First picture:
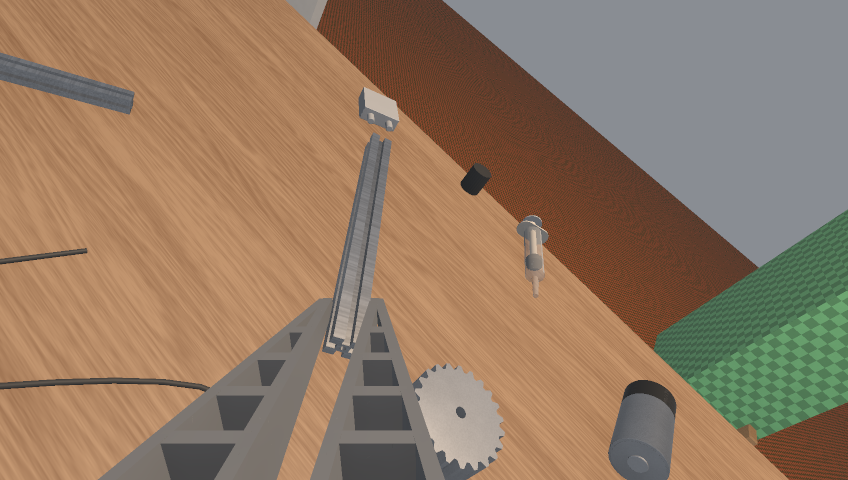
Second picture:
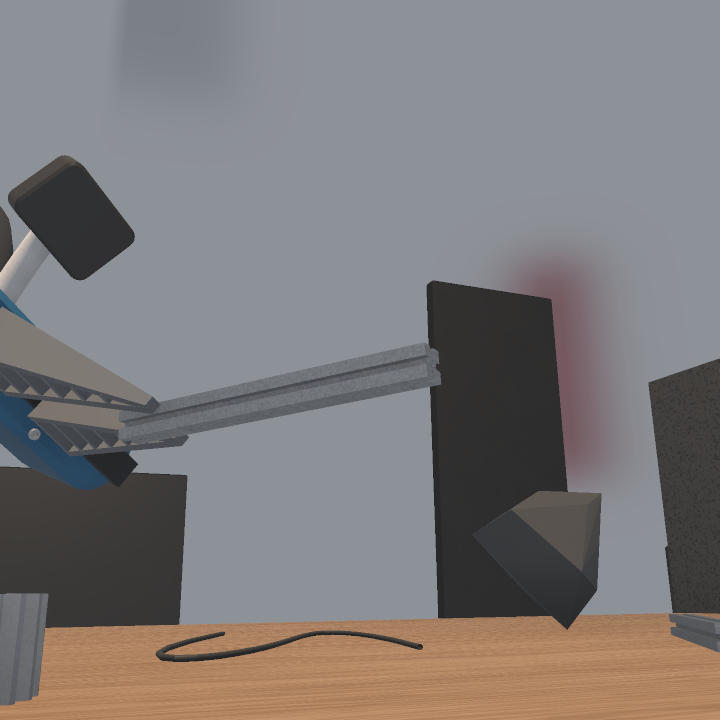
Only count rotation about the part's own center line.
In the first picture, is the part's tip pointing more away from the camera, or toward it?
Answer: away

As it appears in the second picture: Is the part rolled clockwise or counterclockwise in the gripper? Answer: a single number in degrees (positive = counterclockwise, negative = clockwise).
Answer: +30

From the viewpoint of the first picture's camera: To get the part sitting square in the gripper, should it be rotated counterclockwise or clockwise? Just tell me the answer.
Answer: counterclockwise
